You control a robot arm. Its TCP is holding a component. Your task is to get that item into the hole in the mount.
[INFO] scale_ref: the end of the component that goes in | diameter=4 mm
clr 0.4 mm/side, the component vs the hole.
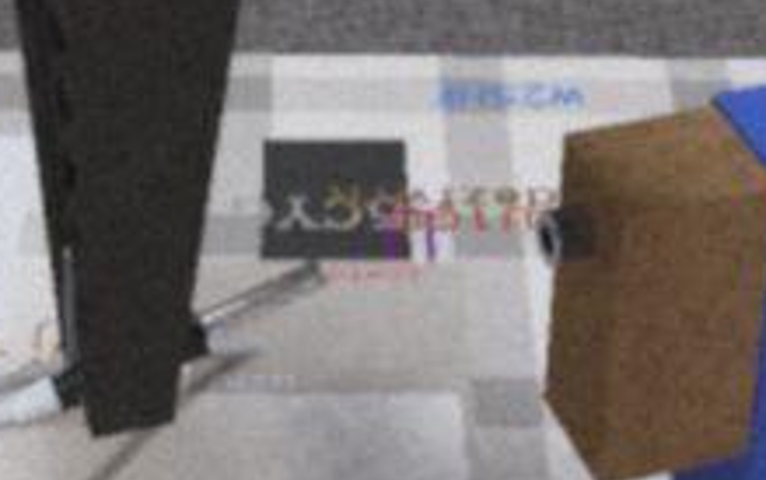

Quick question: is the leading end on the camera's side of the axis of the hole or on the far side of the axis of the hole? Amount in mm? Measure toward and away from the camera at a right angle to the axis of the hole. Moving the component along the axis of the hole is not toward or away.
camera's side, 1.3 mm
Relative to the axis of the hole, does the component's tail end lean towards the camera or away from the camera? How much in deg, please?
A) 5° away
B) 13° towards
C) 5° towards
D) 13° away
D
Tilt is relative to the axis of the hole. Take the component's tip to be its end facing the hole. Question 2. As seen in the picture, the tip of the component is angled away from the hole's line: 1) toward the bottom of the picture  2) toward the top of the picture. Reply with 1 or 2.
2
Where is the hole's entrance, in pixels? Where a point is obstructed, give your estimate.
[547, 239]
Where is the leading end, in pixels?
[322, 271]
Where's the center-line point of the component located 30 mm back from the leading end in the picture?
[118, 366]
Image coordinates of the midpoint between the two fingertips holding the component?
[116, 388]
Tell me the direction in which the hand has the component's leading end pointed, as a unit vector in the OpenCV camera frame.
[0.90, -0.40, 0.15]
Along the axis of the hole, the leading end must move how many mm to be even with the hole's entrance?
33.1 mm
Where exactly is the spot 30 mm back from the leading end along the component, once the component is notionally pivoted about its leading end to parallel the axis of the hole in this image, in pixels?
[106, 313]
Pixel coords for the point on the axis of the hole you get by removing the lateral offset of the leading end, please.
[322, 283]
